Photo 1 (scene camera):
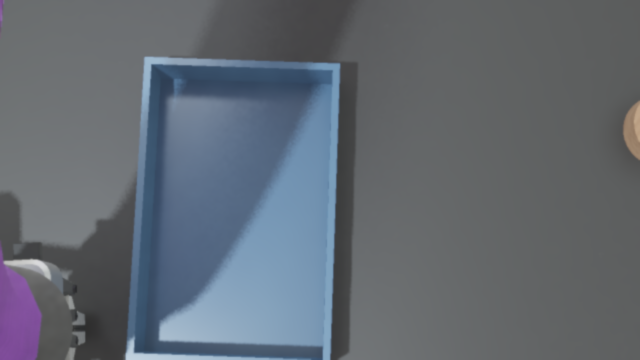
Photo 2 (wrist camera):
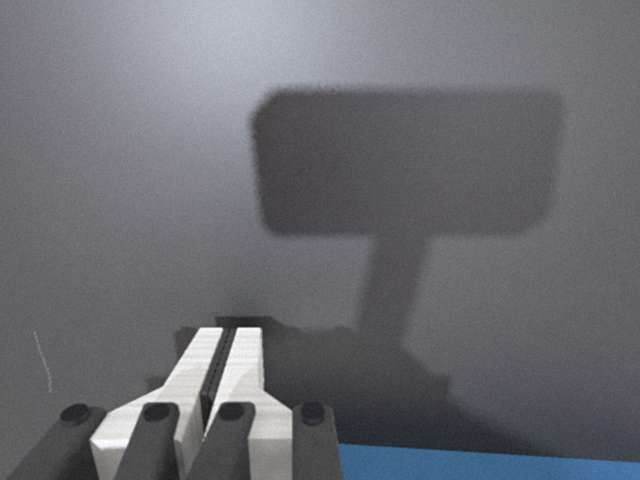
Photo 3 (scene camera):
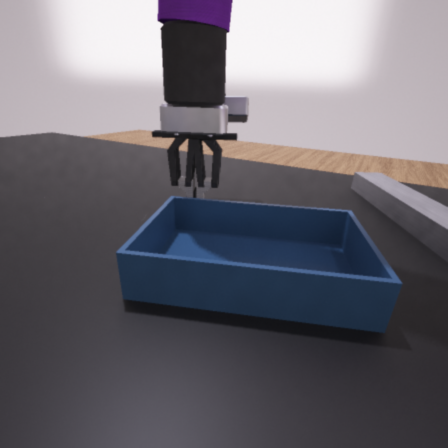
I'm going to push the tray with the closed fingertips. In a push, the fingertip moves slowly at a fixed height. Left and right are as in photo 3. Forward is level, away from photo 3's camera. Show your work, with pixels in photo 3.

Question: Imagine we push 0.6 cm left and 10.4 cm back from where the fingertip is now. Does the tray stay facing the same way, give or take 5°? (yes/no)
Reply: Center of mass: (252, 255)
Path: (196, 209) to (178, 255)
Looking along the push, its line passes 6.2 cm right of the center of mass.
Pushing on the right turns it counterclockwise.
Answer: no
